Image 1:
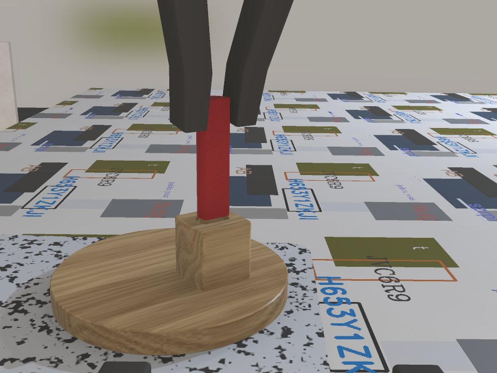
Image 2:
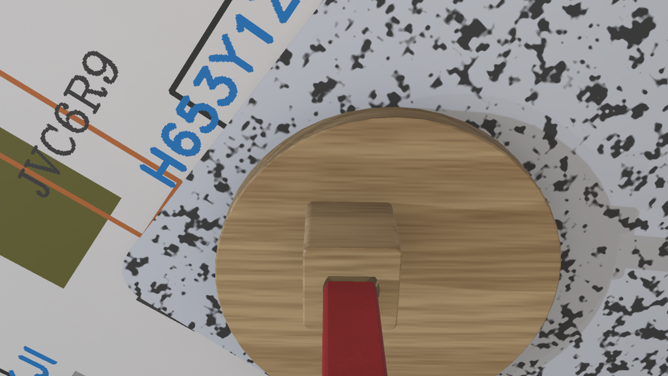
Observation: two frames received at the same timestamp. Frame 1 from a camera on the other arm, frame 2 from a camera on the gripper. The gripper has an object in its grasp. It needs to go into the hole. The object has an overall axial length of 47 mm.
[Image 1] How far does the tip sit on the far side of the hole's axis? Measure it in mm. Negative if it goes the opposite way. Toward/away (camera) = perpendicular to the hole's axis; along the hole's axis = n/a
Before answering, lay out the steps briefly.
Image 1: tip at (213,215), hole at (212,218)
Image 2: tip at (350,294), hole at (351,290)
Let g be the gap along the axis, d the offset away from image 1's camera, and s the offset to the right in image 1
s ≈ 0.2 mm
In image 1 it looks 1.4 mm out along the axis: 0.94 g + 0.34 d = 1.4
In image 2 it looks -0.3 mm across the axis (right is positive): -0.59 d - 0.8 s = -0.3
Solving: g = 1.4 mm, d = 0.2 mm
=> 0.2
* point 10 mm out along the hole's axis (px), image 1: (212,195)
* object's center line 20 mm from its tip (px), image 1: (213,167)
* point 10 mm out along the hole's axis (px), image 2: (352,316)
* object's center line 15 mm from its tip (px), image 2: (352,334)
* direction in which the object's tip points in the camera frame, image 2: [0.00, -0.42, 0.91]
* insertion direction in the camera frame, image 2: [0.00, -0.42, 0.91]
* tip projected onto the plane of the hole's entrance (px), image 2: (350,291)
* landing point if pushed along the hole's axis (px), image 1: (213,218)
